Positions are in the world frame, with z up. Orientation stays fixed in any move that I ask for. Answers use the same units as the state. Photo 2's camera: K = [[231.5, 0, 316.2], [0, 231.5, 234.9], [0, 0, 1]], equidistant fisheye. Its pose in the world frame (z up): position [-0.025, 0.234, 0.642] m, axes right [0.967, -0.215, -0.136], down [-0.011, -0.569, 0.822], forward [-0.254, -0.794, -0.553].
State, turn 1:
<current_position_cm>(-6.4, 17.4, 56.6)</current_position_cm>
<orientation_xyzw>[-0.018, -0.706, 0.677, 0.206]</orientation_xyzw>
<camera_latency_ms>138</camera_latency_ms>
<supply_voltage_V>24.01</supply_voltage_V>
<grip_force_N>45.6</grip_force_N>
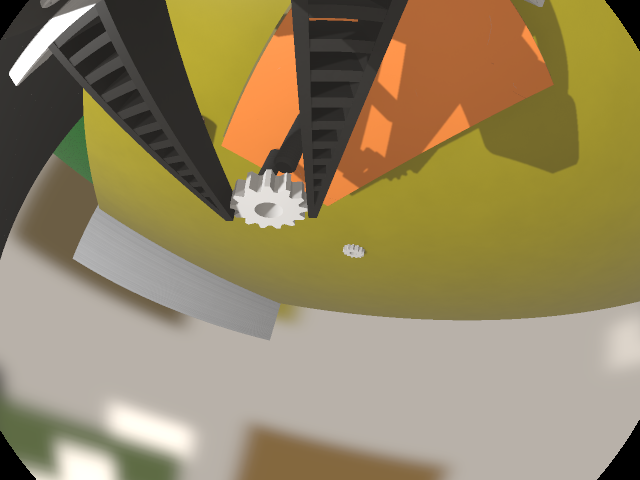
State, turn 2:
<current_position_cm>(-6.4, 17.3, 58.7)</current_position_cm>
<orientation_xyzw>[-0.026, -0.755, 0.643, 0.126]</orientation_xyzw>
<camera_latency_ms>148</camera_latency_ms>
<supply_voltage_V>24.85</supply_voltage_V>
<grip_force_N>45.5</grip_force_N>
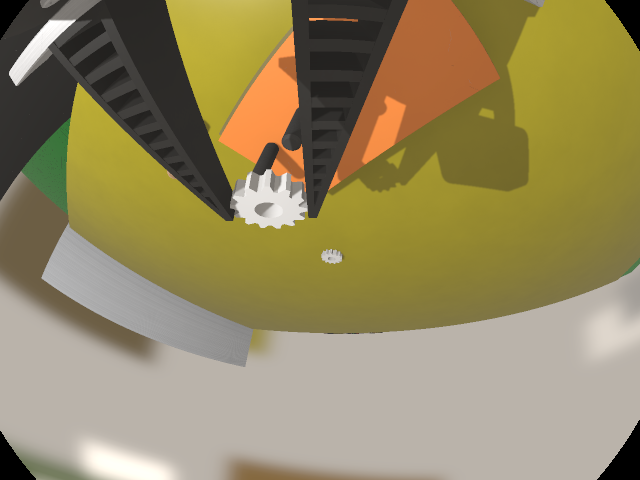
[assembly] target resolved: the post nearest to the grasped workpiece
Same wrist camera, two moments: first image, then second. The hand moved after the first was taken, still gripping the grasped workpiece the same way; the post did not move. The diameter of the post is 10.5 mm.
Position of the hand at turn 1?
(-6.4, 17.4, 56.6)

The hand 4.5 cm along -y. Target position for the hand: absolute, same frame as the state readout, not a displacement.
(-6.4, 12.8, 58.7)
